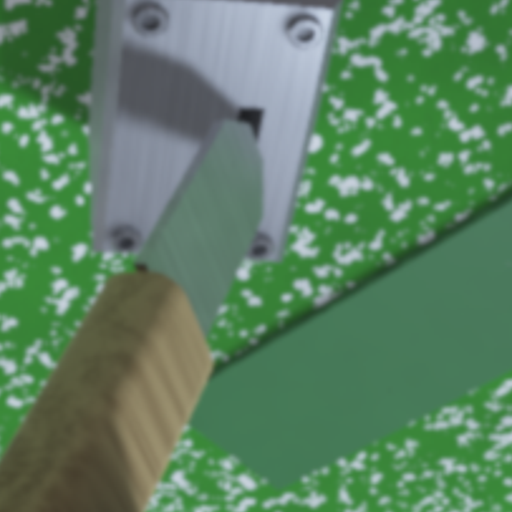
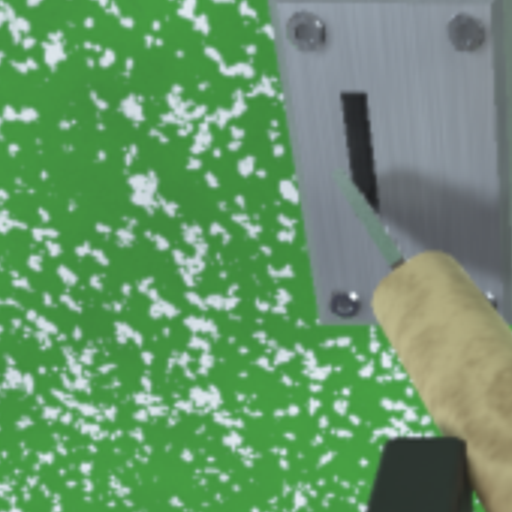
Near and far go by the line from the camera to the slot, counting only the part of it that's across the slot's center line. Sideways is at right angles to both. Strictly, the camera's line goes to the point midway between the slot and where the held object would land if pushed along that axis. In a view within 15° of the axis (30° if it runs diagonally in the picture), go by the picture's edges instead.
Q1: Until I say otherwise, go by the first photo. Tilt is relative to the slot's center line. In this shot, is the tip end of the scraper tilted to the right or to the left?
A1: It's tilted to the right.

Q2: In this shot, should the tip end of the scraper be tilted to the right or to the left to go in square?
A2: It should be tilted to the left.

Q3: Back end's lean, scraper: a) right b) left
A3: b

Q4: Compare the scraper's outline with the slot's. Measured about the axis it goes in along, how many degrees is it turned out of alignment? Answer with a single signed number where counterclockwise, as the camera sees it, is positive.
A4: +28 degrees

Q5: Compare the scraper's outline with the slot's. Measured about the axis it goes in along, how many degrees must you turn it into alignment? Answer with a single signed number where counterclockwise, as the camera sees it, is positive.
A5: -28 degrees

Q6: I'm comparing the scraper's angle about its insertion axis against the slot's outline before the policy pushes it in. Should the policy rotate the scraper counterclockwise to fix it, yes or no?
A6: No.

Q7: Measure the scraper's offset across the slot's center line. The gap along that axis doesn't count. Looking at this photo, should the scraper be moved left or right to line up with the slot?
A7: It should be moved left.

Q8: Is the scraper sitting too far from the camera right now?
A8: No
